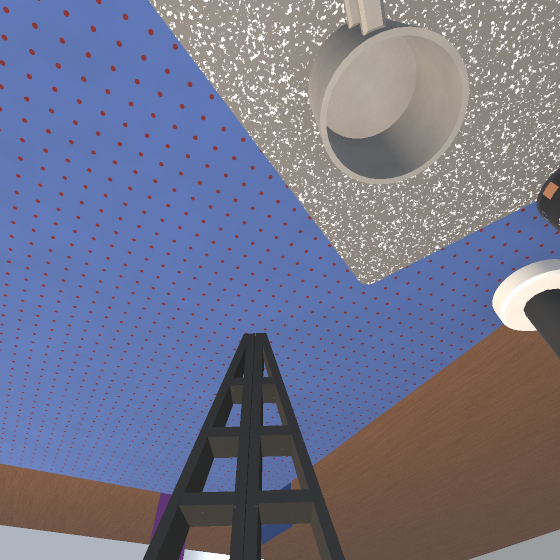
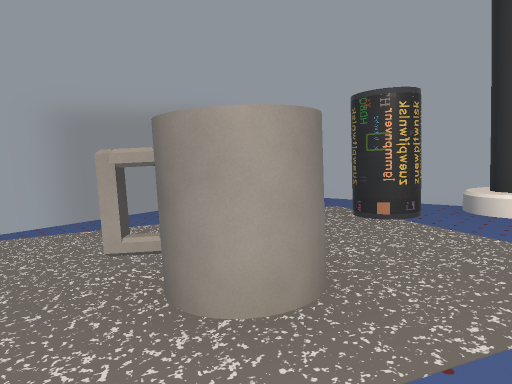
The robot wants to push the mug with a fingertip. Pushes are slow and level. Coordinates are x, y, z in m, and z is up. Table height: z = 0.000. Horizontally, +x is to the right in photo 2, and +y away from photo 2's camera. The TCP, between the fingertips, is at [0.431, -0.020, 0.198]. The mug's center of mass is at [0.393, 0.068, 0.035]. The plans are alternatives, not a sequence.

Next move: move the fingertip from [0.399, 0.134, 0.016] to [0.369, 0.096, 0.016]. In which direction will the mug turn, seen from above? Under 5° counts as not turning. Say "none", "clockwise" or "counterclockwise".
counterclockwise

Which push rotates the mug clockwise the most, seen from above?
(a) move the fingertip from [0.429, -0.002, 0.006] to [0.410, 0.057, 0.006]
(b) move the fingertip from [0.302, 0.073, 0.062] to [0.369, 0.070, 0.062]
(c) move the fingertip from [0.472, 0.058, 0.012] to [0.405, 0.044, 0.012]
(c)

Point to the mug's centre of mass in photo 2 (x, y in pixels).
[231, 215]

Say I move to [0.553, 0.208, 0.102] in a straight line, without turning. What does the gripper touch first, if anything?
The can
